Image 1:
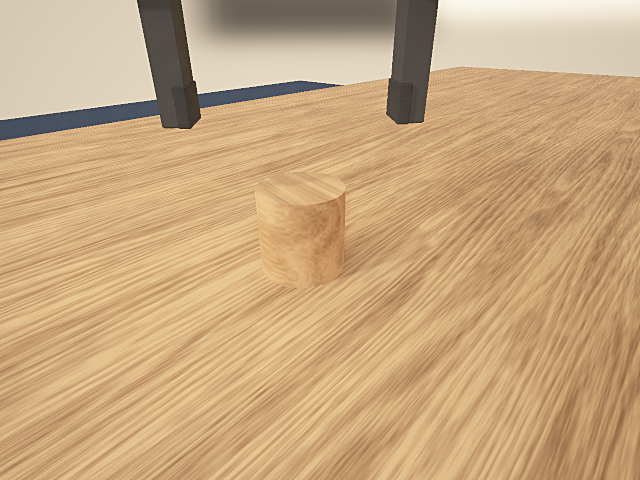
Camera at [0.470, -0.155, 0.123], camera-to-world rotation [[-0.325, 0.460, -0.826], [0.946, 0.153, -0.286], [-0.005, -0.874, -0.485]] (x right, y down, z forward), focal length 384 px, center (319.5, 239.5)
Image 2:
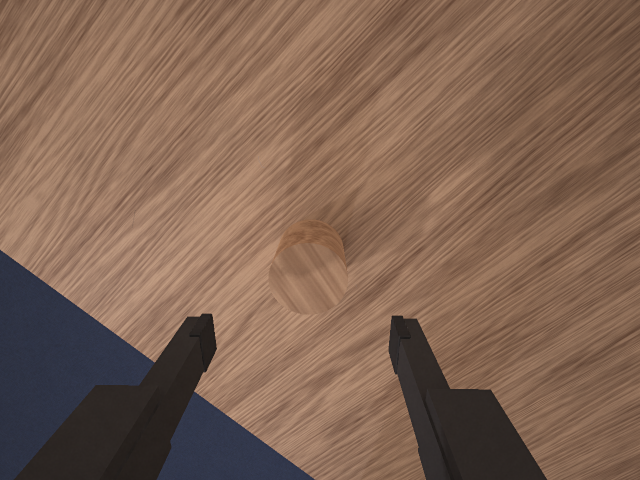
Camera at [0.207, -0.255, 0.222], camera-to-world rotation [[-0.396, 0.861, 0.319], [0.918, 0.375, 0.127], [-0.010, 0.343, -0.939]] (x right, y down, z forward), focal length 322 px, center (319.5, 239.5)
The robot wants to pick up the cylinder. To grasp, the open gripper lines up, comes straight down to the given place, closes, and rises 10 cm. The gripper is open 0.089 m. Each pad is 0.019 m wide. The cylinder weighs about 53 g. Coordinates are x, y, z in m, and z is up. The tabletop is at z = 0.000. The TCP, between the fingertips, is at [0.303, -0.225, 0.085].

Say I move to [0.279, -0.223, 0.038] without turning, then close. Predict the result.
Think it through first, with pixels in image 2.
Open fingertips: [253, 257] and [396, 258]
Their height above the table: 0.038 m
Way in: clear.
The fingers overlap it by 0.010 m from their tips.
Width at the pads: 0.047 m
Once gripped, the pads press on it head-on.
Weight: about 53 g
Center of mass: [309, 263], 0.010 m horizontally from the middle of where it's gripped
The pads can hold that.
Answer: It's held firmly, and lifts cleanly.
